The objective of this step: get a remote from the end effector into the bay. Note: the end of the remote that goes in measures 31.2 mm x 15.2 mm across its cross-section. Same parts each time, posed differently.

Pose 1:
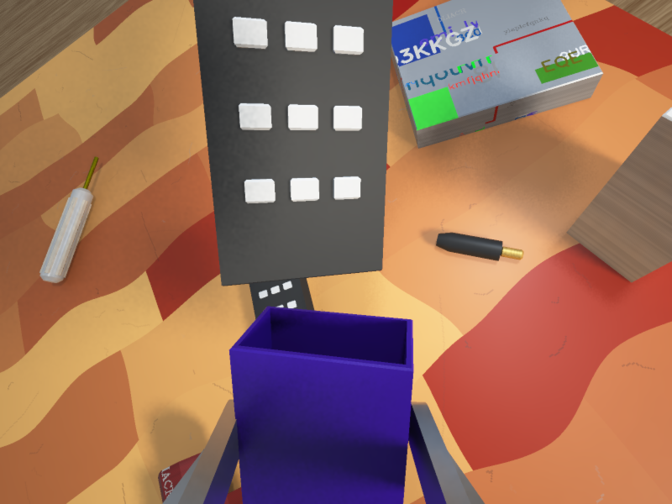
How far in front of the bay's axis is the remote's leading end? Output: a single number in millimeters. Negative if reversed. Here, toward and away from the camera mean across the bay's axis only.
-0.8
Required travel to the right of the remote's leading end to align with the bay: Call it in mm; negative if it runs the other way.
6.0
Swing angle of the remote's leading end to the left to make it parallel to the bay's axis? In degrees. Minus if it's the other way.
0.4
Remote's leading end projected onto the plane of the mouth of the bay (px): (301, 331)
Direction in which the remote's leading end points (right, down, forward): [0.00, 0.96, 0.29]

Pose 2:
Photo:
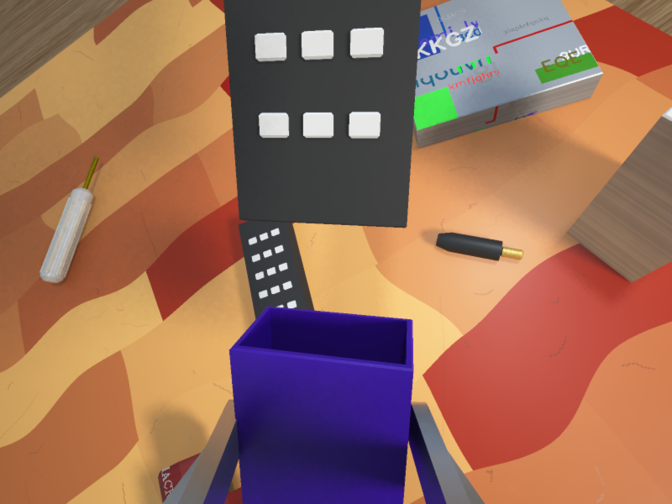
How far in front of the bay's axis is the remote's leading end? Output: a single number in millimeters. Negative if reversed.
0.0
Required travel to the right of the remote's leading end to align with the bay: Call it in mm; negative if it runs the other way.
0.0
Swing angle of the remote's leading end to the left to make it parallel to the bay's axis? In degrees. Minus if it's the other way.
0.0
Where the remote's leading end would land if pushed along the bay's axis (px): (328, 332)
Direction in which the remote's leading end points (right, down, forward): [-0.01, 0.96, 0.29]

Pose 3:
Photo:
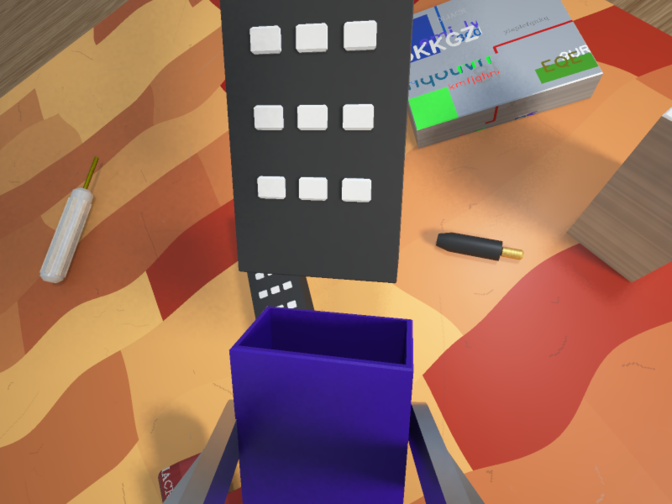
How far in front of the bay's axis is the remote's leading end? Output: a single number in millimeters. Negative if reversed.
-0.8
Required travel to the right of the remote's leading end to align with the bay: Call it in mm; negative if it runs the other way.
1.1
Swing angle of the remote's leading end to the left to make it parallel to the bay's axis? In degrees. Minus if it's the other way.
-0.2
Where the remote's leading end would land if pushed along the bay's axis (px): (323, 330)
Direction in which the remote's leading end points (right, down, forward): [-0.01, 0.96, 0.28]

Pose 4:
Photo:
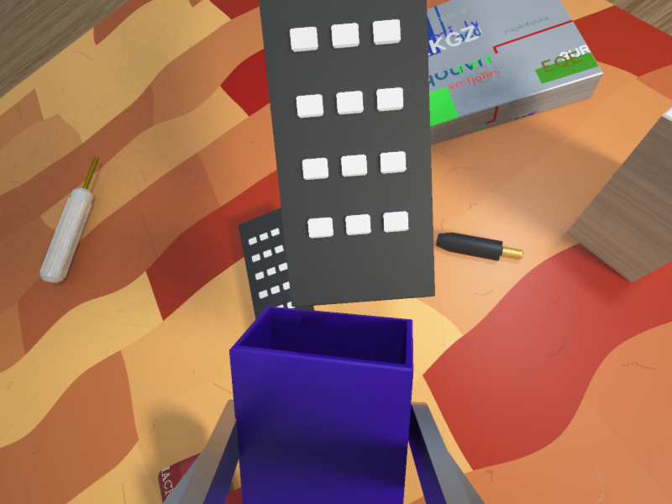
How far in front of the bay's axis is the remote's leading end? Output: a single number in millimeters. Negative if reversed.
-8.1
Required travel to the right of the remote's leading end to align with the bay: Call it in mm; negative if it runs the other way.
-7.4
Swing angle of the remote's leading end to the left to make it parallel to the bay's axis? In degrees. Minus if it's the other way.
5.1
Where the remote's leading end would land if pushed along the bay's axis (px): (360, 316)
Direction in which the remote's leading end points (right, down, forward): [0.08, 0.98, 0.19]
